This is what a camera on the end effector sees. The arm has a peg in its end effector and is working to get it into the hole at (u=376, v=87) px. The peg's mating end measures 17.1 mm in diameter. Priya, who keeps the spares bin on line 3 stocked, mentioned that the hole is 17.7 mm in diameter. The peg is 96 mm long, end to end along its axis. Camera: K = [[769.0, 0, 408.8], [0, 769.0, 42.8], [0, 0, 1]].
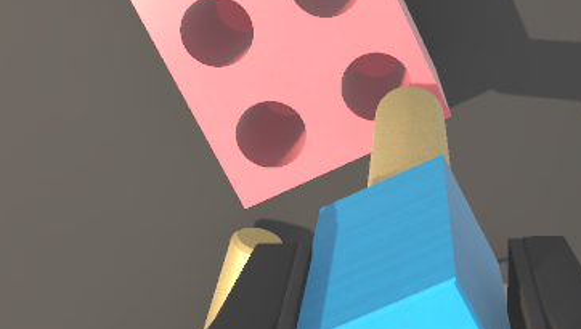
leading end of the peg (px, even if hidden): (409, 116)
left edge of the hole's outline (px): (340, 90)
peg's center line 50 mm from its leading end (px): (410, 213)
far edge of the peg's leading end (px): (412, 142)
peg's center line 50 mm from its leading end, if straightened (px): (422, 197)
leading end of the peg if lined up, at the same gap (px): (376, 87)
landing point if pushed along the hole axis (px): (409, 115)
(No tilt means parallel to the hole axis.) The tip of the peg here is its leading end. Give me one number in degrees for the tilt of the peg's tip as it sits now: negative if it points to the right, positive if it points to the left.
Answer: -2.9°
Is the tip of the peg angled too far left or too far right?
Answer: Too far right
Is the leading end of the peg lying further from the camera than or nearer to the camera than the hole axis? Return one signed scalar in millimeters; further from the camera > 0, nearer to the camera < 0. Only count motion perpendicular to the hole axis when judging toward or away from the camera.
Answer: 8.2
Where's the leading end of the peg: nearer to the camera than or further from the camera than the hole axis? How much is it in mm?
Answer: further, 8.2 mm
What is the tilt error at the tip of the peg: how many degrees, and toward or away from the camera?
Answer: 3.3° toward the camera
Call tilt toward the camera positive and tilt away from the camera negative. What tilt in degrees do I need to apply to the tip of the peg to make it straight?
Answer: -3.3°
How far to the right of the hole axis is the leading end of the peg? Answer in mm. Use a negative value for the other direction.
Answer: 7.6
